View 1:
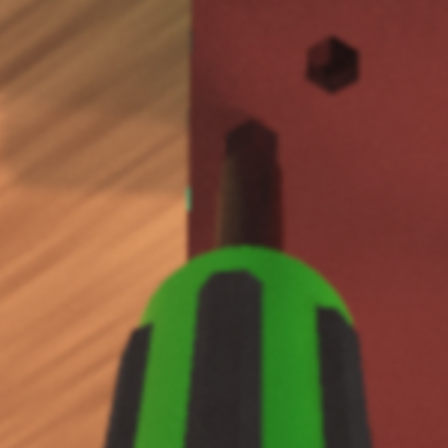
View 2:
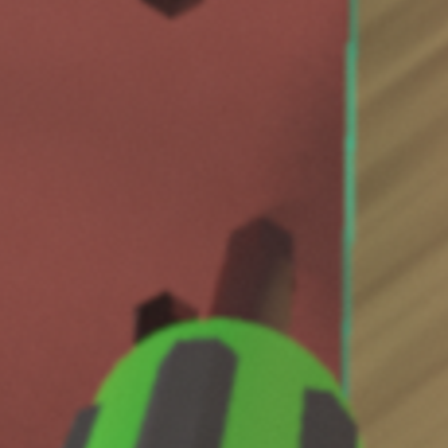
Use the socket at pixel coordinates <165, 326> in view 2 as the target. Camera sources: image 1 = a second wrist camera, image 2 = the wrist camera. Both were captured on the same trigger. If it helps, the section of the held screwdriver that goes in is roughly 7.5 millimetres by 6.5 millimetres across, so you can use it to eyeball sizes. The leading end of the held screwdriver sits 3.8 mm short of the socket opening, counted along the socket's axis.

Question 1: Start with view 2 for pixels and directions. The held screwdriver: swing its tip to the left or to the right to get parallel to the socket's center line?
left

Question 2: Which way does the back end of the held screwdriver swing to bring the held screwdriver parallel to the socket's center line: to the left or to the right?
right

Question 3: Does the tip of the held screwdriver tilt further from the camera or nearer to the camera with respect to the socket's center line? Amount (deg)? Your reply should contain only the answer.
3° further

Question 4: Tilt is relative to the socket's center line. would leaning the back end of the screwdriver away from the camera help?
yes

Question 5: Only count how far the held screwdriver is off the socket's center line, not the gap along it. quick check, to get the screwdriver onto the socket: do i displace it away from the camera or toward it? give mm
away from the camera, 10 mm

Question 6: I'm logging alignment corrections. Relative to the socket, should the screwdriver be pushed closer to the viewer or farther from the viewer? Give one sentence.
It should be pushed farther from the viewer.
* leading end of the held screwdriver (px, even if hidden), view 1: [252, 146]
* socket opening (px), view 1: [332, 65]
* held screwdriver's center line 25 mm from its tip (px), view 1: [249, 230]
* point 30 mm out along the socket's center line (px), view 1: [332, 138]
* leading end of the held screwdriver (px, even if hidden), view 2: [262, 251]
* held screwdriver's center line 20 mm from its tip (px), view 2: [250, 317]
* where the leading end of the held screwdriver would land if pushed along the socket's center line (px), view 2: [263, 238]
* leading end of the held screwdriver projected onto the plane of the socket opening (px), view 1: [253, 136]

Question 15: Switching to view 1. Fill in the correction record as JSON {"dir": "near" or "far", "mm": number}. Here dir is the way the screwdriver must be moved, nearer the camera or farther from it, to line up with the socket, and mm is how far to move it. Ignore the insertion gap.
{"dir": "near", "mm": 10}

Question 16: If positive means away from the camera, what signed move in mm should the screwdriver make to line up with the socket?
-10 mm
